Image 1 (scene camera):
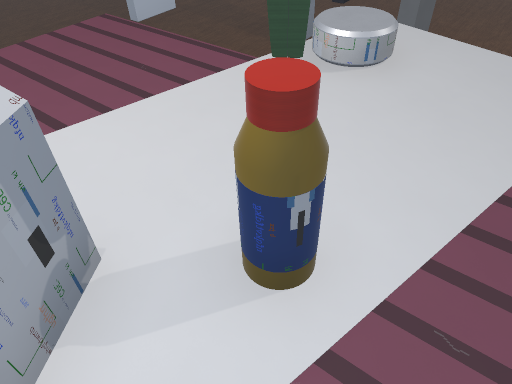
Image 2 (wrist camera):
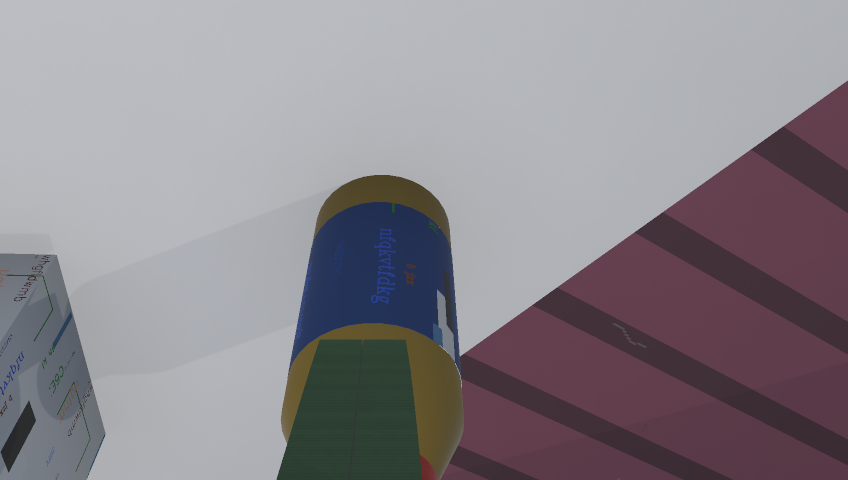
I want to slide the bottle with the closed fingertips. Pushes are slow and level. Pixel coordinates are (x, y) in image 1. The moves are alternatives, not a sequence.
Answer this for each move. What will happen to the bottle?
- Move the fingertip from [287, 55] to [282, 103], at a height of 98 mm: It starts to tip over.
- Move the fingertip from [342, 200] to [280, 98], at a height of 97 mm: It starts to tip over.
